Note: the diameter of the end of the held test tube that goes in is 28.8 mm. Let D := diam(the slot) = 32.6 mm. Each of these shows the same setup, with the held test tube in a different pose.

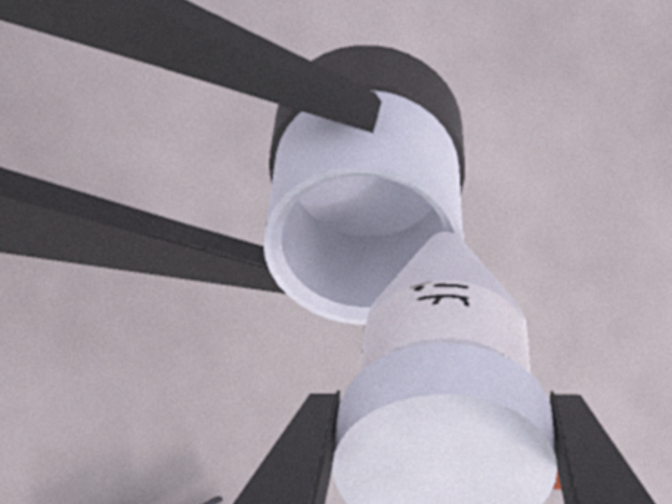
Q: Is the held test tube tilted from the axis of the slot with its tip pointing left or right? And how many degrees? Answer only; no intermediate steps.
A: right, 2°
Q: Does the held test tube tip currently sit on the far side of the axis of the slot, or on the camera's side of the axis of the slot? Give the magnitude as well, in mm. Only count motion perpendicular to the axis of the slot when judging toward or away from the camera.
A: camera's side, 1.7 mm
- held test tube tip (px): (445, 247)
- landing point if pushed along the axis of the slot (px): (445, 244)
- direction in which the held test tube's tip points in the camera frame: [0.01, -0.71, 0.70]

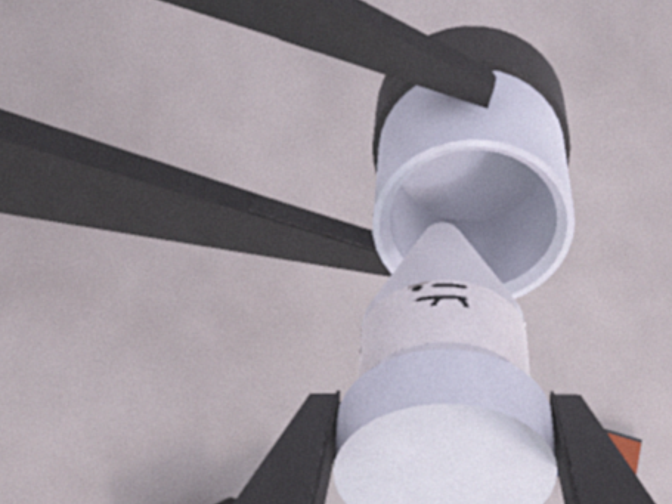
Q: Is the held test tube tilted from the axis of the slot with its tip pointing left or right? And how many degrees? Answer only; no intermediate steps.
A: left, 1°
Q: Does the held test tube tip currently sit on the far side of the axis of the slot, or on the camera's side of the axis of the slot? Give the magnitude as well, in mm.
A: far side, 0.7 mm
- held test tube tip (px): (442, 237)
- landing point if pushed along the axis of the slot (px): (442, 232)
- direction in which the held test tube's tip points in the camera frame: [0.00, -0.75, 0.66]

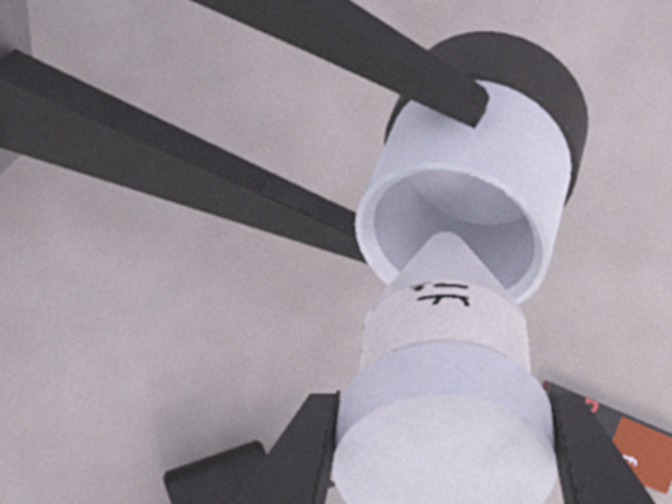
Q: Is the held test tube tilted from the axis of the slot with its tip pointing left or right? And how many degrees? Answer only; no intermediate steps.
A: left, 11°
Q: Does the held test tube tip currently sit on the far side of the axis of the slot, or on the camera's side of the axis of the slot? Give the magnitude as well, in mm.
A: camera's side, 0.4 mm
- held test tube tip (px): (445, 247)
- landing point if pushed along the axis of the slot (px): (447, 241)
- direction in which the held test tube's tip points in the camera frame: [0.01, -0.71, 0.70]

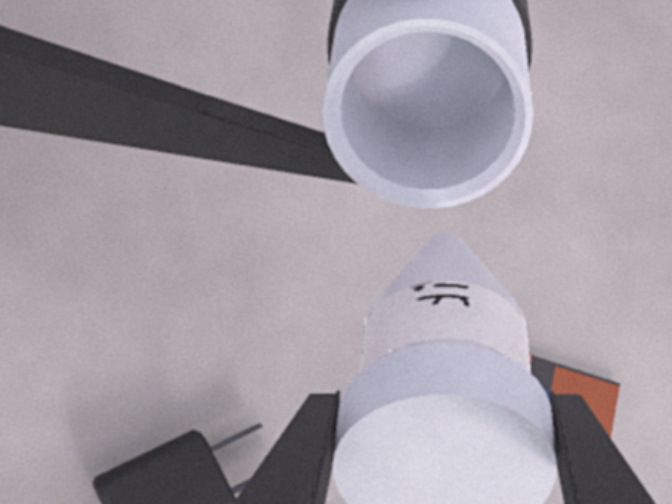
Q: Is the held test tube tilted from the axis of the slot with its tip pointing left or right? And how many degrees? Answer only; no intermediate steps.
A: 0°
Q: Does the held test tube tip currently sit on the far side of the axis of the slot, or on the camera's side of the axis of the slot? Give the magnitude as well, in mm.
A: far side, 21.9 mm
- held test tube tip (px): (445, 247)
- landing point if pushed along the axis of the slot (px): (445, 218)
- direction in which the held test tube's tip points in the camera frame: [0.01, -0.71, 0.70]

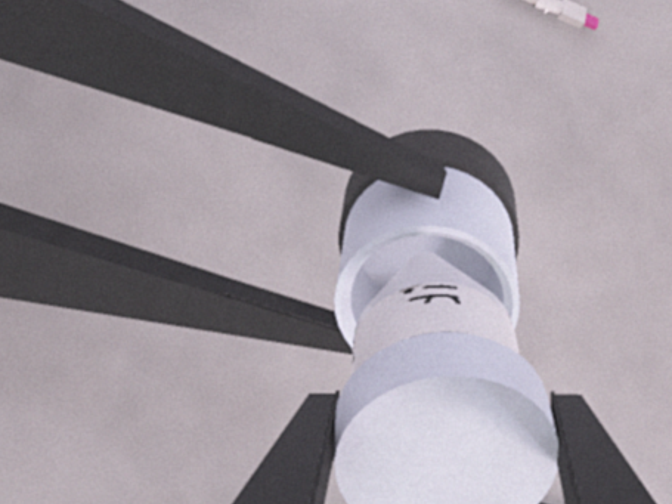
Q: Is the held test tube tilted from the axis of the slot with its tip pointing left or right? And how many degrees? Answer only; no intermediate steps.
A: left, 4°
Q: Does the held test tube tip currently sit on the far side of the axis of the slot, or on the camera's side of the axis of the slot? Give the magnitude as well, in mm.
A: camera's side, 13.6 mm
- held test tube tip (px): (424, 267)
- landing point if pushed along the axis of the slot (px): (425, 251)
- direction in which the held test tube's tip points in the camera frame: [-0.07, -0.63, 0.78]

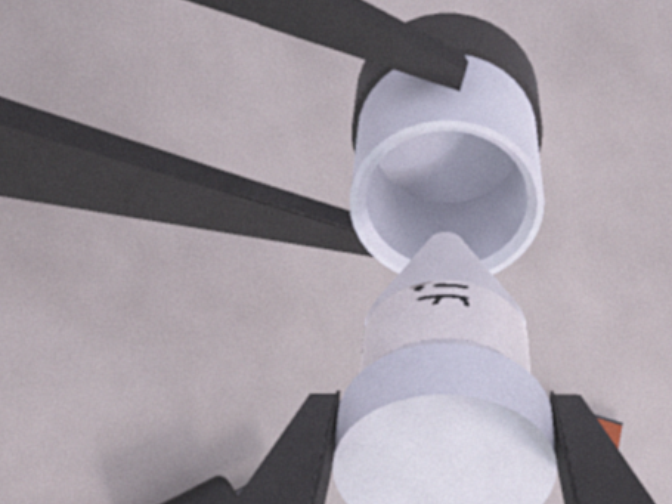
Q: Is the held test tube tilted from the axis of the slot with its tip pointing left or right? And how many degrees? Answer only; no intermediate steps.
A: 0°
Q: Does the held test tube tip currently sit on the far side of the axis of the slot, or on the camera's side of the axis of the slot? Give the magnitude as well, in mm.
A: far side, 1.8 mm
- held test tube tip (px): (445, 247)
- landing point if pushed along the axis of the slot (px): (445, 215)
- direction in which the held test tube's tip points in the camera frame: [0.01, -0.71, 0.70]

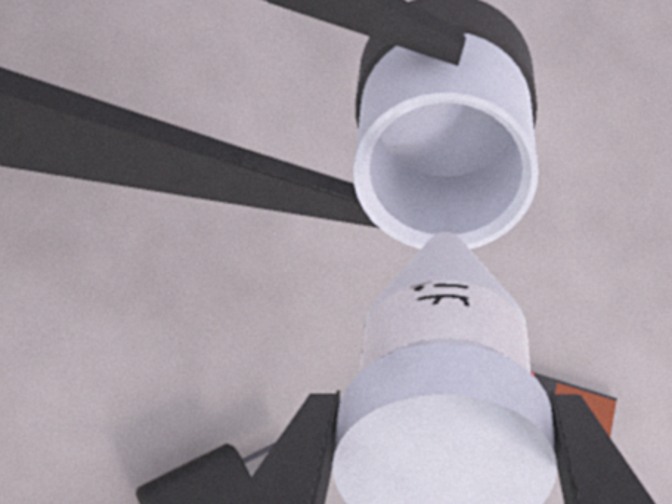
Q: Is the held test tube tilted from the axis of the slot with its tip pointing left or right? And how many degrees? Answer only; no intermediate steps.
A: 0°
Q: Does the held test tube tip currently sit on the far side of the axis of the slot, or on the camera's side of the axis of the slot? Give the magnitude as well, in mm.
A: 0.0 mm
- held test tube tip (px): (445, 247)
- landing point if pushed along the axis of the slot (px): (445, 177)
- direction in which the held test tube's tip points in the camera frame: [0.01, -0.71, 0.70]

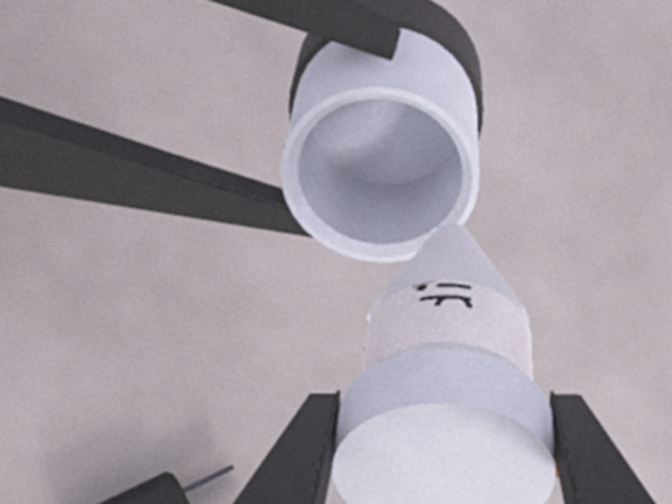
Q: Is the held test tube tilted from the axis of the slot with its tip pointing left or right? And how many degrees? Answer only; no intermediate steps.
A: right, 1°
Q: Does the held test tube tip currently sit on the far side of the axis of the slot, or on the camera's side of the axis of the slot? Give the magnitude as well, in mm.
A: far side, 5.6 mm
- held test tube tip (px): (451, 237)
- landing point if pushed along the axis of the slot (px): (451, 208)
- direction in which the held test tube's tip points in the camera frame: [0.03, -0.75, 0.66]
